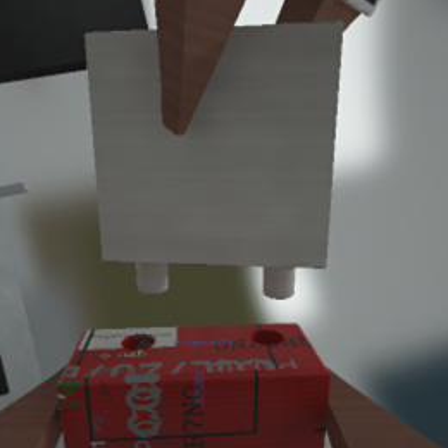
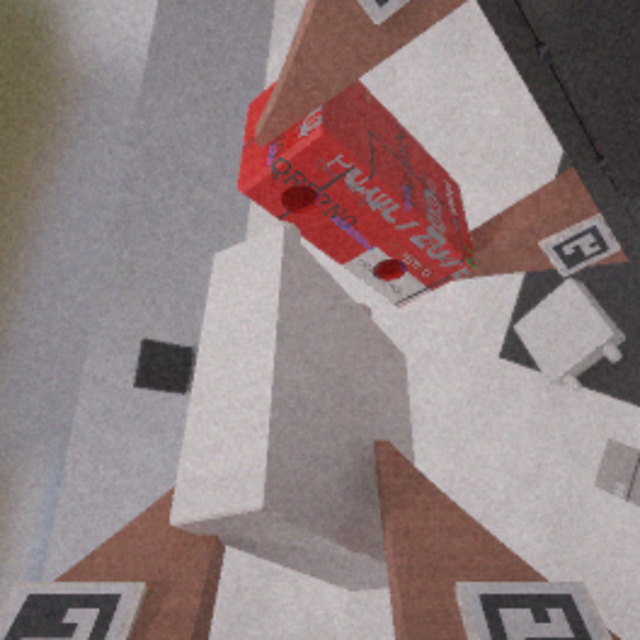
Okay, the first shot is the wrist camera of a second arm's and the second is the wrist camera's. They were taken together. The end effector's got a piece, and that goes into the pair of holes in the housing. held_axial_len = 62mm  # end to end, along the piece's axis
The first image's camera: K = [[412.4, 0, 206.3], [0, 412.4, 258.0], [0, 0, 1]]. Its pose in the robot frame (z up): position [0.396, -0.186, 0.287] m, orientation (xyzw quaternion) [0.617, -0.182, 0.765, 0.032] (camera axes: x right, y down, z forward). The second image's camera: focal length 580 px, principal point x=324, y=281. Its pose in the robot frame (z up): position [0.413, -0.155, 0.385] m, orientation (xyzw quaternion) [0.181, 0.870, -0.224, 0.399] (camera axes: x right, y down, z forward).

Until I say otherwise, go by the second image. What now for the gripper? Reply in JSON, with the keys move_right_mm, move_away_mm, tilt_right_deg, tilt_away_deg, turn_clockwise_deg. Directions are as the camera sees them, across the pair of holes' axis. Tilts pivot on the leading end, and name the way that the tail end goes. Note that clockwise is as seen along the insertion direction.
{"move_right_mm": 6.5, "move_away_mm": -1.0, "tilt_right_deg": 1, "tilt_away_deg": -1, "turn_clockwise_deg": -11}
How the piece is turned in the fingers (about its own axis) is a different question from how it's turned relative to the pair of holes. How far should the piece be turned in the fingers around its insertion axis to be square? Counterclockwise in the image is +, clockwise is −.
-31°
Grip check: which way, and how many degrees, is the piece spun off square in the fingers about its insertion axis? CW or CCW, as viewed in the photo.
CCW 31°
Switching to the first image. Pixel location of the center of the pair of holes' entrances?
x=203, y=339
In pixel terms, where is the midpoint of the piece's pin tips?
x=214, y=292
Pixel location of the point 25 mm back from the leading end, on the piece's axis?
x=214, y=199
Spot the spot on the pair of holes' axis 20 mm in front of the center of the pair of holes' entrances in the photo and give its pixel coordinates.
x=202, y=267
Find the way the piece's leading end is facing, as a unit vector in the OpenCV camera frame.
[0.01, 0.96, 0.27]
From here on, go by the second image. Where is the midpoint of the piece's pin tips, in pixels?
x=321, y=274
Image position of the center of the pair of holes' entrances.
x=348, y=237
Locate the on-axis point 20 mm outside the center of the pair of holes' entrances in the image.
x=350, y=302
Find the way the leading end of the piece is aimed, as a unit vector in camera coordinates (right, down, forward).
[0.01, -0.79, 0.62]
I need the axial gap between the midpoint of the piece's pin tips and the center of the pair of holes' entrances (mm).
11.0
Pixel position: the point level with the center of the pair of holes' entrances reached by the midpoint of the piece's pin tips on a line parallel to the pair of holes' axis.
x=321, y=240
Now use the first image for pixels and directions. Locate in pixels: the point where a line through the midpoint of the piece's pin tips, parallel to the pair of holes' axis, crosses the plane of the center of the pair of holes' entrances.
x=214, y=329
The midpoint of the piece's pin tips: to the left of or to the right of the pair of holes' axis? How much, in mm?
3.1 mm right
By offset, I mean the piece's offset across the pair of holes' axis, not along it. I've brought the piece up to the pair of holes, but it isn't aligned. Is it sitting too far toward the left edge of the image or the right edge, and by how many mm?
The right edge, 3.1 mm
